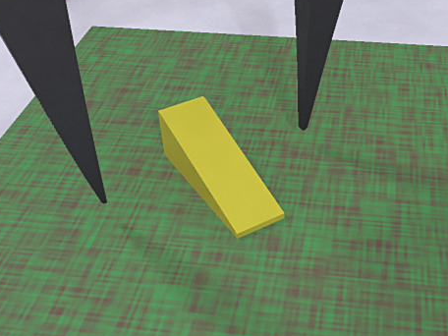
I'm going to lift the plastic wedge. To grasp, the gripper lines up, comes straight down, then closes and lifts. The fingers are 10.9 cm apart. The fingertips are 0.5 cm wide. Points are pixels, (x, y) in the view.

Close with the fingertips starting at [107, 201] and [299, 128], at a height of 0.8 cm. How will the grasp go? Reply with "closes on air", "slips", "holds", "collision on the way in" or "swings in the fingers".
holds
